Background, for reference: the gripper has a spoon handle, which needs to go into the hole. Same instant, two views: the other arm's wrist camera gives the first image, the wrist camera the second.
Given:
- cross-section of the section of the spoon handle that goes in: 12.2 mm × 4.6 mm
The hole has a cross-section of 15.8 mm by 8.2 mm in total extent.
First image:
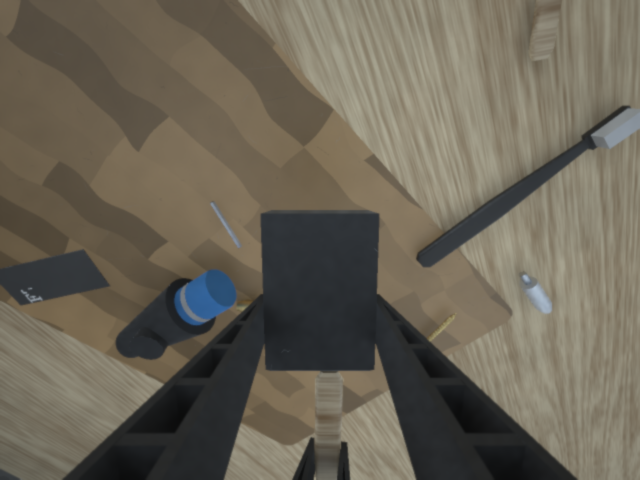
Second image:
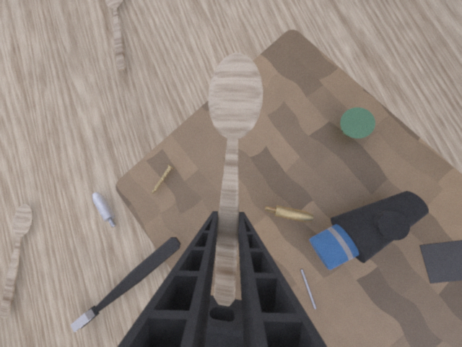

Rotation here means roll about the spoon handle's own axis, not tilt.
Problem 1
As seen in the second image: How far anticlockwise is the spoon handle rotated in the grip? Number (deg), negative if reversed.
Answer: -9

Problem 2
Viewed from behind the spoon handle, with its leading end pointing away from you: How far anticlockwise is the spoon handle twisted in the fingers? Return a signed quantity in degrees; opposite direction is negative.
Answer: -9

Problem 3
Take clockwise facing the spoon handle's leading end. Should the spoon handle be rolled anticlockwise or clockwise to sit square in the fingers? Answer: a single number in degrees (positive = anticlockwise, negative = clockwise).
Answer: -9

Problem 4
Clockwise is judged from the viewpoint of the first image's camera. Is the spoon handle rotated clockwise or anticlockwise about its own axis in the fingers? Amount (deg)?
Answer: Anticlockwise, 9°
